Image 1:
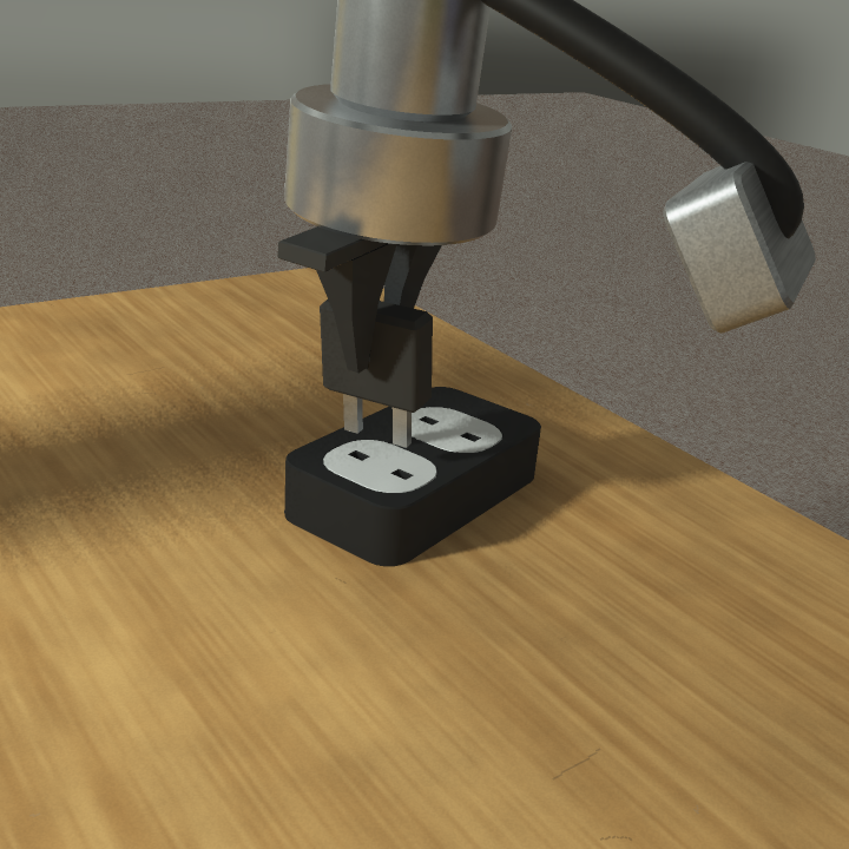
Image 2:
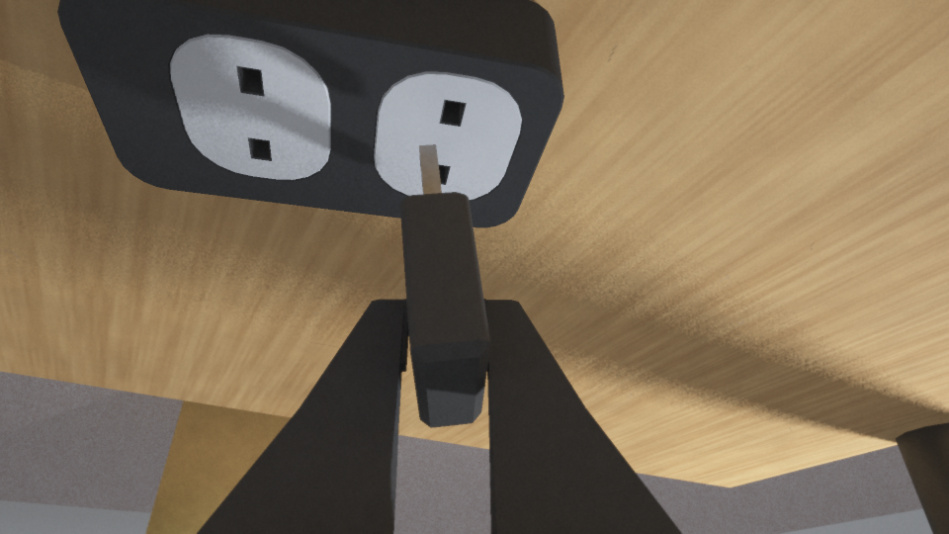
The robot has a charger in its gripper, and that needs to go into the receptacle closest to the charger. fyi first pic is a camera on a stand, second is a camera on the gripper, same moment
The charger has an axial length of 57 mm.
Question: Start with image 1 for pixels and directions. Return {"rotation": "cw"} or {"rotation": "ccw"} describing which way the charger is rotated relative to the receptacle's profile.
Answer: {"rotation": "ccw"}
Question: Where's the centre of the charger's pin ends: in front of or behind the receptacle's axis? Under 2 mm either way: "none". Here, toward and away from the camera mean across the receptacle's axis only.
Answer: behind
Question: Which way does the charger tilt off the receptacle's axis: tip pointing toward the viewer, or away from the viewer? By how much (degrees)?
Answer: 6° away
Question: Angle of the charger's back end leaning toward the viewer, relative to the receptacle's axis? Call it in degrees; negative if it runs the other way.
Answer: 6
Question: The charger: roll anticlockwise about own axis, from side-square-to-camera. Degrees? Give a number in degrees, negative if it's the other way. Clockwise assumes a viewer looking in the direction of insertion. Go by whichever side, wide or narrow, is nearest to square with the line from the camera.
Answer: -30
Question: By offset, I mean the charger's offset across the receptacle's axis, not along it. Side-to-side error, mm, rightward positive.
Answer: -2 mm
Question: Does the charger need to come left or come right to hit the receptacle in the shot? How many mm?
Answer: Right, 2 mm
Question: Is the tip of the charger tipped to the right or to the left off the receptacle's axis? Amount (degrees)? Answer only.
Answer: 4° right
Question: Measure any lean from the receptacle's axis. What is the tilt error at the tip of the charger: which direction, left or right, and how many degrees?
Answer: Right, 4°
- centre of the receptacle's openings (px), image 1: [380, 464]
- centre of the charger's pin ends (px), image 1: [377, 437]
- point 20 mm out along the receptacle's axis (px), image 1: [383, 419]
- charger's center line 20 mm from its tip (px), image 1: [376, 393]
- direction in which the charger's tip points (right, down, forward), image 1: [-0.01, 0.86, 0.52]
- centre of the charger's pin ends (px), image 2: [429, 183]
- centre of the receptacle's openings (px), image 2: [445, 145]
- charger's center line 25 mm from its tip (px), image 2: [437, 265]
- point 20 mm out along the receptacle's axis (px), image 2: [443, 206]
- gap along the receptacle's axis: 0.009 m
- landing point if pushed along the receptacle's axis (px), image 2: [430, 156]
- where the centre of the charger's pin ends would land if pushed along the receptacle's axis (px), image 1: [376, 458]
